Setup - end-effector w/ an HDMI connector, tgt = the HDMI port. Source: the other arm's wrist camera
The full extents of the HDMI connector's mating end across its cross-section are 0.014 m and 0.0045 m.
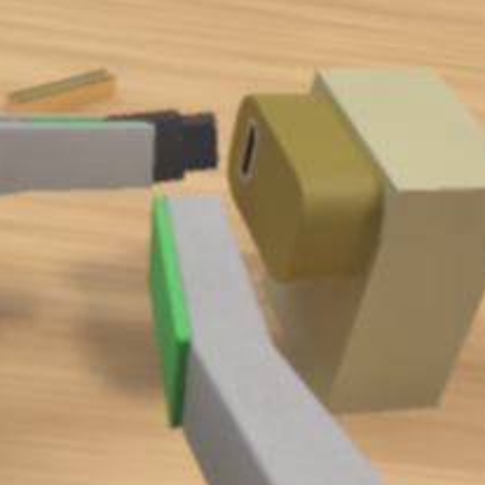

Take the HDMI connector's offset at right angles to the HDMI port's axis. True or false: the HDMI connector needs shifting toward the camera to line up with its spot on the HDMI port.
False

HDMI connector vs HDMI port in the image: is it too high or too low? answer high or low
high

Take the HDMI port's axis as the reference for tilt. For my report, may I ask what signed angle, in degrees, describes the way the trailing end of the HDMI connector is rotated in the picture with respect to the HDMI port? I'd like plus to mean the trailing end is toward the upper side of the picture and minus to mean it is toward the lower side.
-5°

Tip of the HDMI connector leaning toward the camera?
Yes
